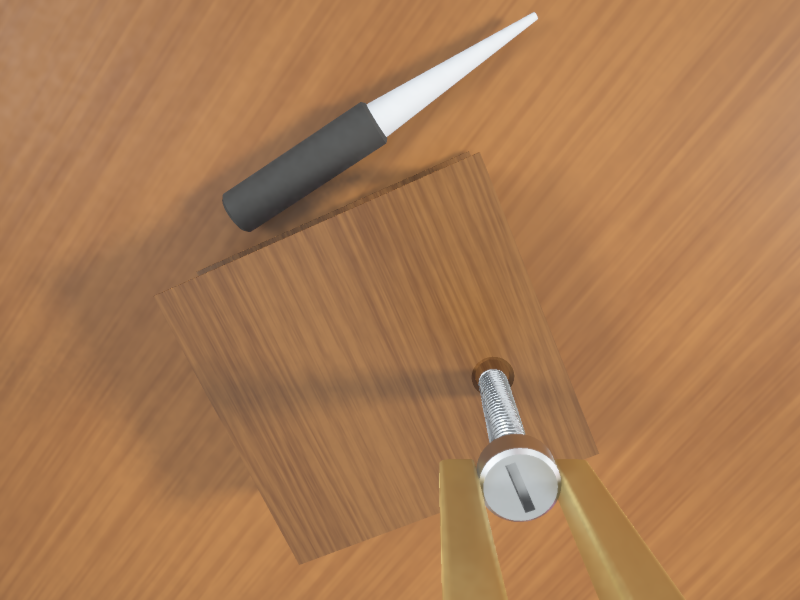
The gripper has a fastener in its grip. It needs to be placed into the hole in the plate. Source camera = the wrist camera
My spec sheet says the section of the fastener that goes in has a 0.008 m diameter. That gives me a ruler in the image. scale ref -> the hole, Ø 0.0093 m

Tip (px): (492, 382)
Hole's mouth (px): (492, 376)
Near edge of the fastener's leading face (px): (488, 369)
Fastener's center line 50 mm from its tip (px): (517, 477)
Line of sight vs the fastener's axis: 22°
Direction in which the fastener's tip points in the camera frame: [0.05, -0.24, 0.97]
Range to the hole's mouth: 17.0 cm
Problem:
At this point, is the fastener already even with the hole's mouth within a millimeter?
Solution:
Yes
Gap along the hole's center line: 0.2 mm
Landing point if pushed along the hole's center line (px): (492, 381)
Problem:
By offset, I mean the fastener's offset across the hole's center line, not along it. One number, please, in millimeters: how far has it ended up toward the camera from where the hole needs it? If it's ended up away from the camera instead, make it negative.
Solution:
-1.3 mm
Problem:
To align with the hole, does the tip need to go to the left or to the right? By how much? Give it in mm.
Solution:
Right, 0.4 mm
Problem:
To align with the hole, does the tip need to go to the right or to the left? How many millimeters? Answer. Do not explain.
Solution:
Right, 0.4 mm
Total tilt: 1°
